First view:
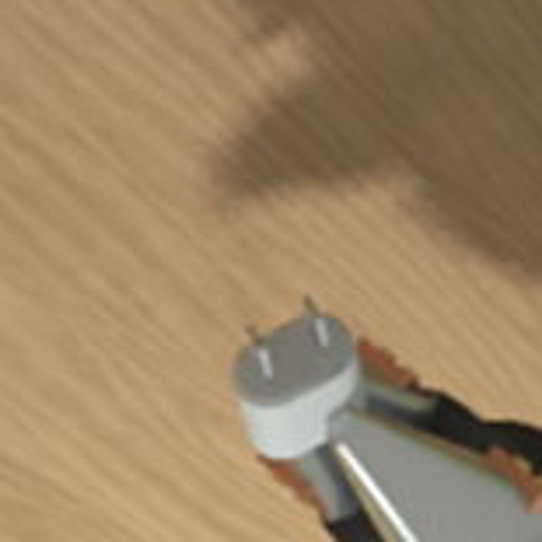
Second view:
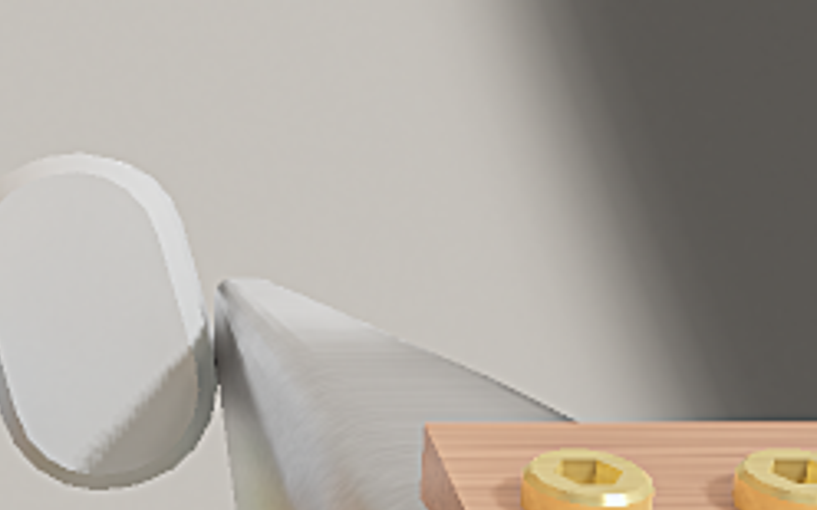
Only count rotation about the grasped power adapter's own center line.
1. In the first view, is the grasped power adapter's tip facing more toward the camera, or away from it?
toward

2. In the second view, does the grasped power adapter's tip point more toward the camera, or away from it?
away

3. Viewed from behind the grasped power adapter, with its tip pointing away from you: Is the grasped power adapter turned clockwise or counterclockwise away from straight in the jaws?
counterclockwise
